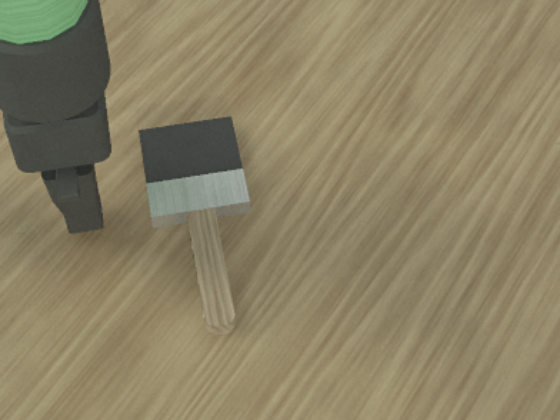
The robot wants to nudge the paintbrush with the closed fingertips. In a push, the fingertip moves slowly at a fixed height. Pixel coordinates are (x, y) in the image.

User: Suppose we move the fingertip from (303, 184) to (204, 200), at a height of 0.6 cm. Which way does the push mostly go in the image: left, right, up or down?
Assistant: left

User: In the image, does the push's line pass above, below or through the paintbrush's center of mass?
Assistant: Through it

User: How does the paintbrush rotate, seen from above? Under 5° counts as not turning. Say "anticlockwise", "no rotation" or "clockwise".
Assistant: no rotation
